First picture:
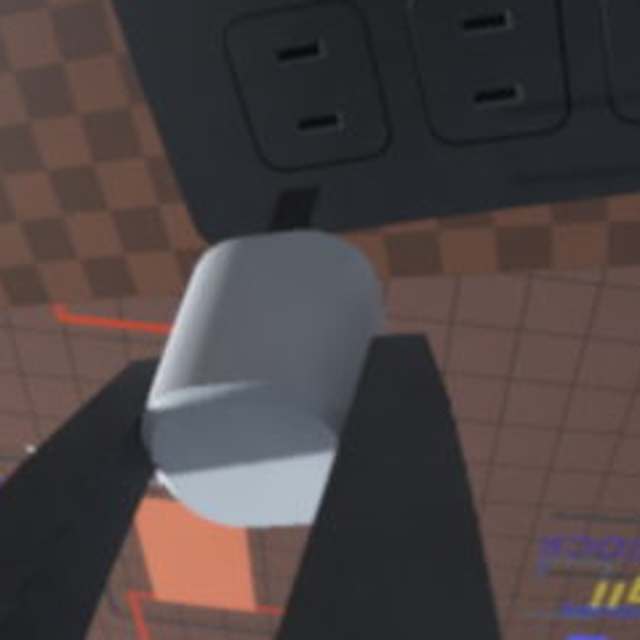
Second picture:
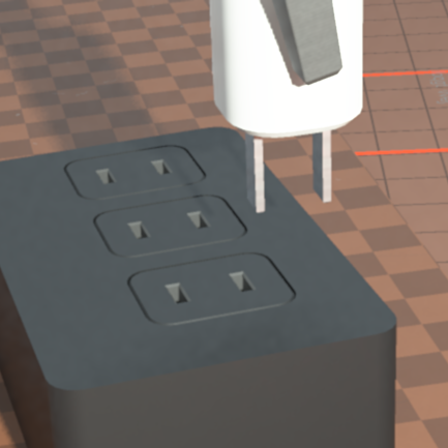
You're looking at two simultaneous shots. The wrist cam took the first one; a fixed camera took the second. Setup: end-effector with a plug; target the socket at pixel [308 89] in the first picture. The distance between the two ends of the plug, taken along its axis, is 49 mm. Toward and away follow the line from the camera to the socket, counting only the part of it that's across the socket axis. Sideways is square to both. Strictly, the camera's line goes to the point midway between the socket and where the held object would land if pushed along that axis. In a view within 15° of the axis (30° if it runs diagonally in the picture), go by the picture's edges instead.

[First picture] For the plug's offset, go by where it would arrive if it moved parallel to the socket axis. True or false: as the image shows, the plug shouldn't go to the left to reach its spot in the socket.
False

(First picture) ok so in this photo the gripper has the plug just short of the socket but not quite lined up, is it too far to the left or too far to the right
too far to the right

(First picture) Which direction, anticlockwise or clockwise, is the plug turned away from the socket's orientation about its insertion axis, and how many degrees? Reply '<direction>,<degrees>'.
clockwise,3

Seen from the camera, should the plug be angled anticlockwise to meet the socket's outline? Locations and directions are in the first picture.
Yes

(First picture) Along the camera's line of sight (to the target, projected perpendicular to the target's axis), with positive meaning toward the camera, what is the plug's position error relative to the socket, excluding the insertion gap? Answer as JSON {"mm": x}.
{"mm": -14.0}

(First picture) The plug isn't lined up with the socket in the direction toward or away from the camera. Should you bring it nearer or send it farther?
Nearer

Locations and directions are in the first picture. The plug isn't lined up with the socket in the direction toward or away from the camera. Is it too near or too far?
Too far
